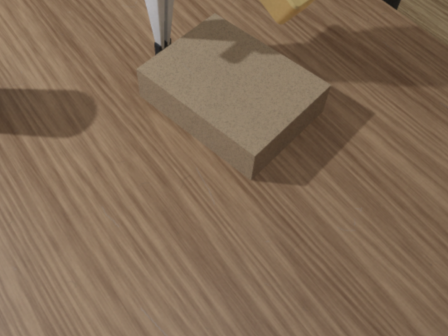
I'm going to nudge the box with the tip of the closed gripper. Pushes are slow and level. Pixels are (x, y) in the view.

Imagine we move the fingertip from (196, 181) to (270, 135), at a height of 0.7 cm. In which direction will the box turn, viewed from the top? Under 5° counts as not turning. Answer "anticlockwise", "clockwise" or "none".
anticlockwise
